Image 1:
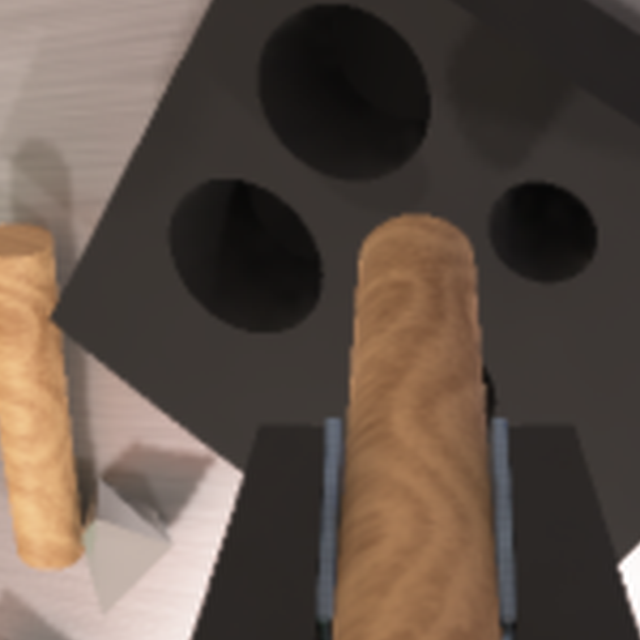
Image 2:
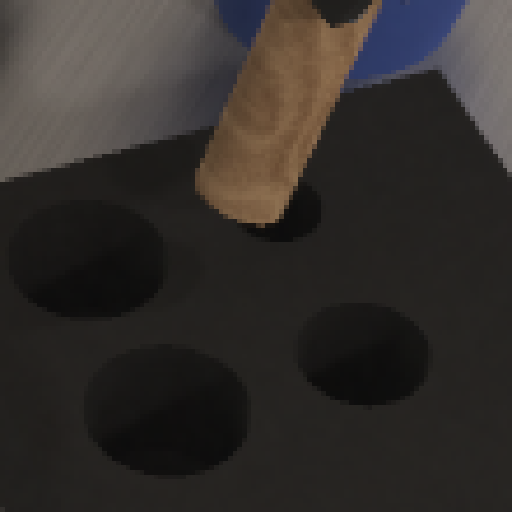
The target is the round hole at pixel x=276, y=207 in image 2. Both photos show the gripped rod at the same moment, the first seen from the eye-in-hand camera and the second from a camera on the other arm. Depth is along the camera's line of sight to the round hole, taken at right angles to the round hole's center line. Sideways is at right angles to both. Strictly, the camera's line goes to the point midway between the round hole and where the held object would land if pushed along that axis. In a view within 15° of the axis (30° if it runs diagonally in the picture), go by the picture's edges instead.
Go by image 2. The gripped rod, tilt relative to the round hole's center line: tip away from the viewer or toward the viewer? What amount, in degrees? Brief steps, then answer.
If it were straight, the gripped rod would be seen about 46° from end-on
It's seen about 62° from end-on
Its tail end leans 62 - 46 = 16° away from the viewer, so its tip points toward the viewer
So: Toward, 16 deg

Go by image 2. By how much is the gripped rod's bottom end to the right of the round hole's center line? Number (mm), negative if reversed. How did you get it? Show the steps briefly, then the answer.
Tip at (238, 195), round hole at (276, 207)
Gap along the axis ≈ 11.5 mm
Pushed straight in, it lands at (231, 253)
Its miss has a component of 38.8 px to the left
Scale that way ≈ 6.85 px/mm
Offset = 38.8 / 6.85 = 5.7 mm
So: -5.7

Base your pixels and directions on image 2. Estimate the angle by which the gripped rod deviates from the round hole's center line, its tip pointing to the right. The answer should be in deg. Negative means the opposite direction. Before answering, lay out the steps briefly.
Tip at (238, 195)
20 mm back along its center line: (294, 71)
If it were straight, that would be at (251, 84)
The difference has a component of 40.8 px to the right
At about 7.51 px/mm, that's 40.8 / 7.51 = 5.4 mm
Its tail end leans asin(5.4 / 20) = 16° that way, so its tip points to the left
So: -16

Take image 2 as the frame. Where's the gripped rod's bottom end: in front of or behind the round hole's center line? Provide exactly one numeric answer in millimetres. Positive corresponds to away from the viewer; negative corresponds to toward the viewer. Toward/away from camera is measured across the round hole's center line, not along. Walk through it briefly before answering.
Image 2: tip at (238, 195), round hole at (276, 207)
Image 1: tip at (416, 262), round hole at (542, 233)
Let g be the gap along the axis, d the offset away from image 2's camera, and s the offset to the right in image 2
s ≈ -5.7 mm
In image 2 it looks 1.0 mm out along the axis: 0.71 g + 0.7 d + 0.01 s = 1.0
In image 1 it looks 10.7 mm out along the axis: 0.5 g - 0.74 d + 0.45 s = 10.7
Solving: g = 11.5 mm, d = -10.2 mm
So: -10.2
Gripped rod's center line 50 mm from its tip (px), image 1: (416, 577)
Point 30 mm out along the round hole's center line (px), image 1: (460, 354)
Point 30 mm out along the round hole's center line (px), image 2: (299, 45)
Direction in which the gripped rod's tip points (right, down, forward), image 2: [-0.33, 0.66, 0.68]
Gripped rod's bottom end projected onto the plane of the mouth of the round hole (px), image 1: (450, 222)
